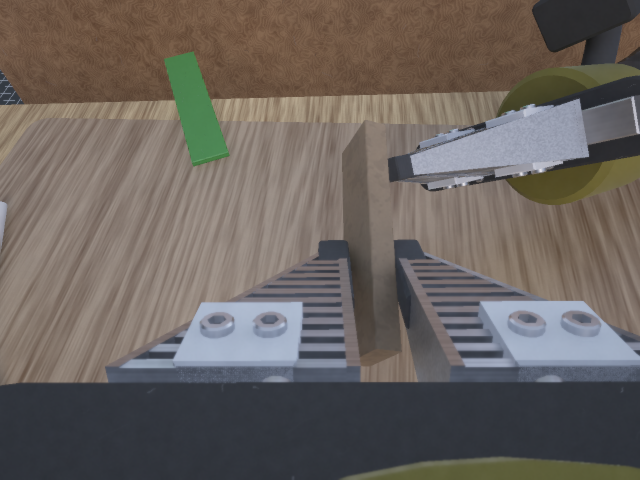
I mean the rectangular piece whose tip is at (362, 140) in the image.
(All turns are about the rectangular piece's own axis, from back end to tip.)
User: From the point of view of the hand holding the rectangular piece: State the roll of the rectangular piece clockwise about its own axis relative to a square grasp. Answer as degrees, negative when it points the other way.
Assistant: 21.5
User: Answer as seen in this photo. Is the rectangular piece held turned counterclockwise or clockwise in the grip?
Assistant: clockwise
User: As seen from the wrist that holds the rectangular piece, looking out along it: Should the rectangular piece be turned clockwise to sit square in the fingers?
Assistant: no
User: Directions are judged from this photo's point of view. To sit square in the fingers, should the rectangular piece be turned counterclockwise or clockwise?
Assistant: counterclockwise
